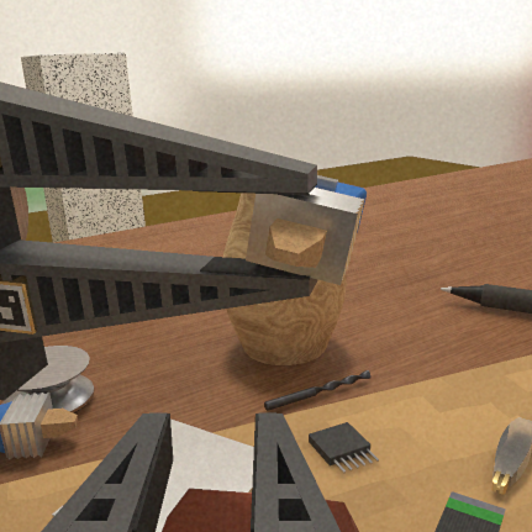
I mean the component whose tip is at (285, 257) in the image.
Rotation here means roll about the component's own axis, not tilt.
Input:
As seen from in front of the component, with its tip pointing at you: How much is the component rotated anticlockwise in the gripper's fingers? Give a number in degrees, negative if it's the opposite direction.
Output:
-12
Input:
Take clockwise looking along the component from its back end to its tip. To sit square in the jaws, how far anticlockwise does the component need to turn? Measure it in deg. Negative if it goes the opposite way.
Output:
-12
